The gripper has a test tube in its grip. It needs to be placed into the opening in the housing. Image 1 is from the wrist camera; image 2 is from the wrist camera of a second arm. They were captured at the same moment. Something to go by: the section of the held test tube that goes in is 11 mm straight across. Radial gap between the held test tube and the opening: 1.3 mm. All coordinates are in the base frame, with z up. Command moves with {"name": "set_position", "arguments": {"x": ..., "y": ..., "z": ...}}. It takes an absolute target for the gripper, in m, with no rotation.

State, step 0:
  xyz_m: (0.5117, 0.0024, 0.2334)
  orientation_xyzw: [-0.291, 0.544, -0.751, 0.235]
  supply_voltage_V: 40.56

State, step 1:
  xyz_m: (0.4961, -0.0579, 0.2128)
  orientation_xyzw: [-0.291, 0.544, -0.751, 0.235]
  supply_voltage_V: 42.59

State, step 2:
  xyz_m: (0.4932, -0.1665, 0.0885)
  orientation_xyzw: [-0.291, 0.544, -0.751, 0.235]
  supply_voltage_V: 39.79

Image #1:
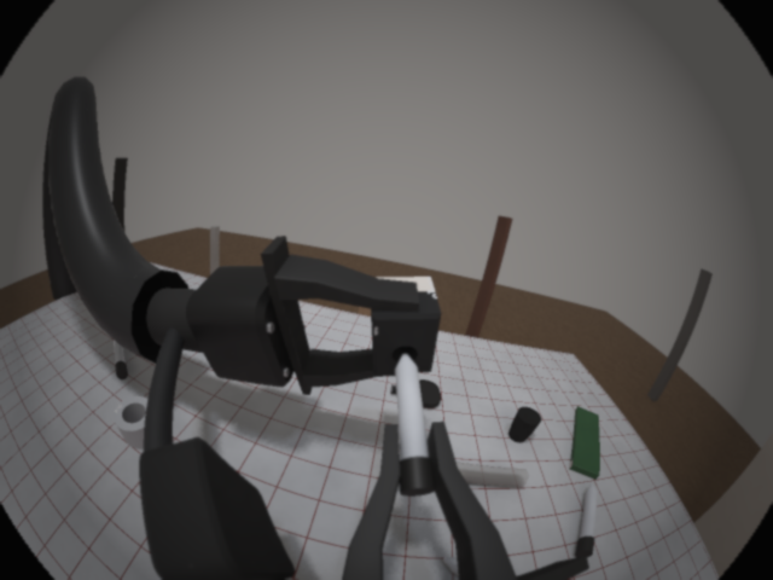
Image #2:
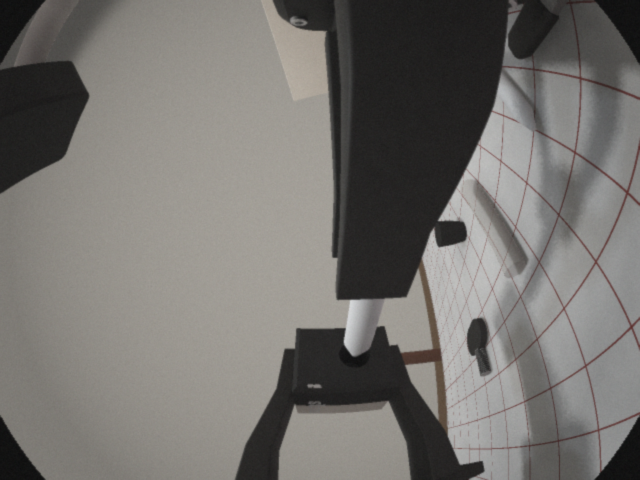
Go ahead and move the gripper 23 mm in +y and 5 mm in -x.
{"name": "set_position", "arguments": {"x": 0.4882, "y": -0.1435, "z": 0.0885}}
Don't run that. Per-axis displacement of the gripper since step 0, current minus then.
(-0.0185, -0.1689, -0.1449)
